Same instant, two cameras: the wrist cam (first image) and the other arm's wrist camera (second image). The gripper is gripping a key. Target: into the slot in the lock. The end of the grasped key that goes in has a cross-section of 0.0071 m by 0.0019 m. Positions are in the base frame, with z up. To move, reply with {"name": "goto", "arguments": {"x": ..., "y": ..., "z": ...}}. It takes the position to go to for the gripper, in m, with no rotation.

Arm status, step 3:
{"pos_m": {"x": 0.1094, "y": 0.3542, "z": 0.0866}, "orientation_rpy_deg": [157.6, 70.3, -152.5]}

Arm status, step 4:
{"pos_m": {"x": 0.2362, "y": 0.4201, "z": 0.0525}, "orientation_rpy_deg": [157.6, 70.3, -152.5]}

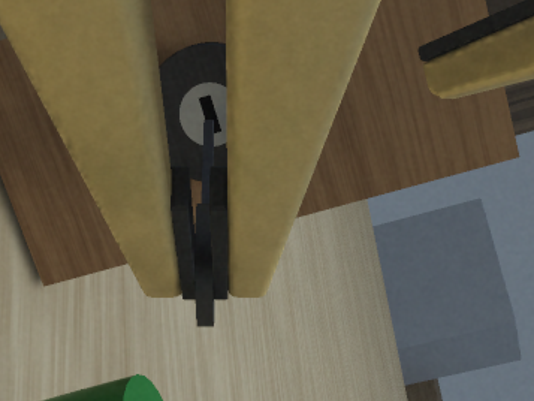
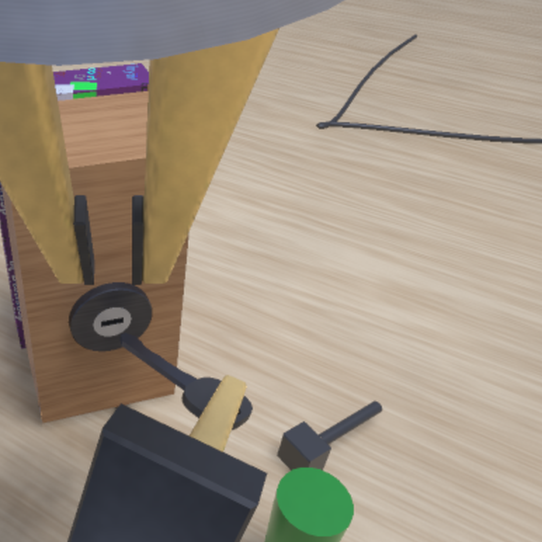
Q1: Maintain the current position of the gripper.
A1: {"name": "goto", "arguments": {"x": 0.2362, "y": 0.4201, "z": 0.0525}}
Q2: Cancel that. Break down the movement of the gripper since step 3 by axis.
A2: {"x": 0.1268, "y": 0.0659, "z": -0.0341}
